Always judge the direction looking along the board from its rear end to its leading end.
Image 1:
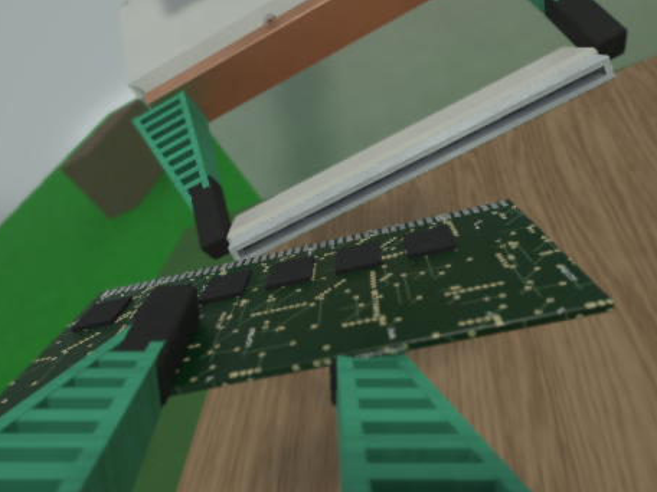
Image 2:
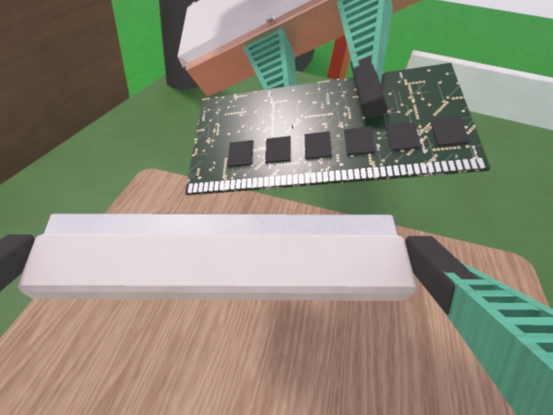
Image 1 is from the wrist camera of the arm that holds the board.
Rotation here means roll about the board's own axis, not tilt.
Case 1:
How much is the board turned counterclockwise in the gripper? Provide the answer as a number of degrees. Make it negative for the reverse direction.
15
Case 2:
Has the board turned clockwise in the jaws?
no
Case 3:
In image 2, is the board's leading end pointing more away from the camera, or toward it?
toward
